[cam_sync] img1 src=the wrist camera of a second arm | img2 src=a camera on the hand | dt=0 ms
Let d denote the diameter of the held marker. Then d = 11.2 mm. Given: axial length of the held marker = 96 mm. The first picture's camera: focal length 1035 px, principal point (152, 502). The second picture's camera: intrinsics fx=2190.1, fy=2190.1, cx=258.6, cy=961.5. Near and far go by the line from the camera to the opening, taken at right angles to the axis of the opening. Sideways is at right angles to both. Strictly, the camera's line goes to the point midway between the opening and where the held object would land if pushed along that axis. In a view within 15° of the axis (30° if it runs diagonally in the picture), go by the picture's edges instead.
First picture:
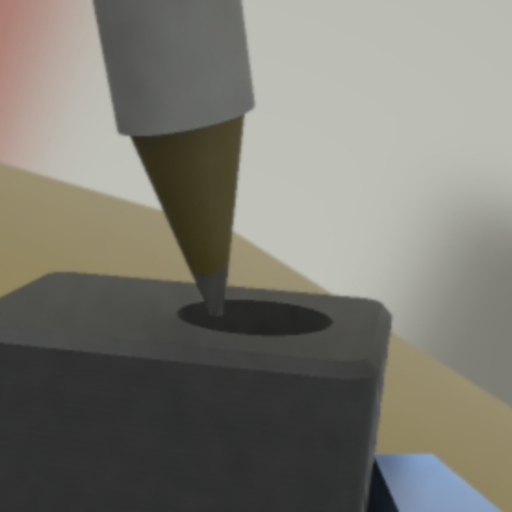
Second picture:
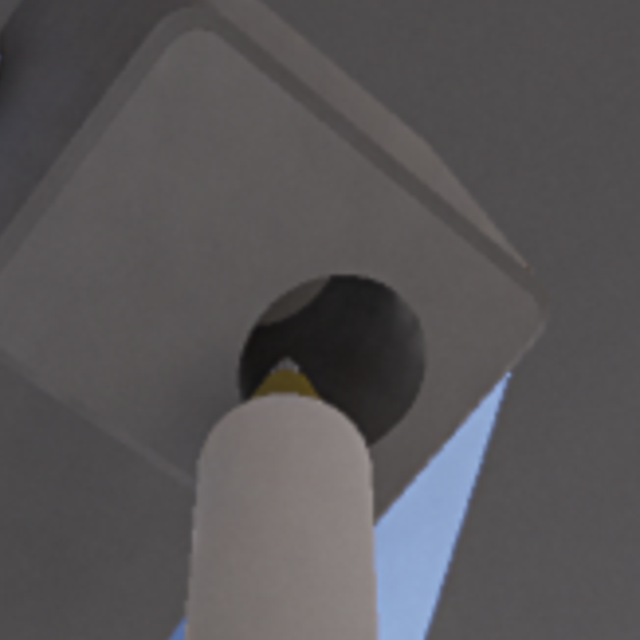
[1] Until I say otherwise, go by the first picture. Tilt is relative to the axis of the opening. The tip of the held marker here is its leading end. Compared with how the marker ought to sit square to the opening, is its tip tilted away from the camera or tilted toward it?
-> Away from the camera
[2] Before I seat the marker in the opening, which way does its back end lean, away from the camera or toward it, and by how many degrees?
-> Toward the camera, by 7.0 degrees.
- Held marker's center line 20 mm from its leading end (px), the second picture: (284, 500)
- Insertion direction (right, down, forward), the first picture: [-0.04, 0.92, 0.39]
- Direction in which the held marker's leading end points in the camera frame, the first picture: [0.18, 0.86, 0.48]
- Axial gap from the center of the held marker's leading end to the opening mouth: 0.3 mm
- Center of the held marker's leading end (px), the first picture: (217, 314)
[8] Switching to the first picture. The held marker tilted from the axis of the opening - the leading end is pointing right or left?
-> Right
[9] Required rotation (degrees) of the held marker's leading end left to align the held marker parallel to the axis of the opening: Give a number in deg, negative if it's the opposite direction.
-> 11.9
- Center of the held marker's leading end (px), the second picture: (286, 366)
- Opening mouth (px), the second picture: (332, 369)
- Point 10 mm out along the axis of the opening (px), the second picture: (369, 431)
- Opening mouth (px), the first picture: (254, 316)
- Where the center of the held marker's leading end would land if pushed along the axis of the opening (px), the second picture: (285, 364)
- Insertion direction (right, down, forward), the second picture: [-0.22, -0.62, 0.75]
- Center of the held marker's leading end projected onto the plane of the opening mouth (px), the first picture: (216, 317)
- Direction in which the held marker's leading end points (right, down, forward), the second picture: [0.02, -0.64, 0.77]
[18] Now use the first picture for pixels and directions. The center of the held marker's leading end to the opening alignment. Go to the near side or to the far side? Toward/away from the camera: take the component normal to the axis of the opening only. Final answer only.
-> Far side
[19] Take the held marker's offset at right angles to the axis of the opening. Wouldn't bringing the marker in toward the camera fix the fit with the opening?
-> No
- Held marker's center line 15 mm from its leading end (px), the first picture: (189, 138)
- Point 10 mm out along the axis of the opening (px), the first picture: (263, 199)
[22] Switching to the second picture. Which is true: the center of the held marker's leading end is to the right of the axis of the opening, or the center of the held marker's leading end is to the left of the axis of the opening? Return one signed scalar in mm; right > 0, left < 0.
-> -2.7
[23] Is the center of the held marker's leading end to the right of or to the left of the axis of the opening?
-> Left
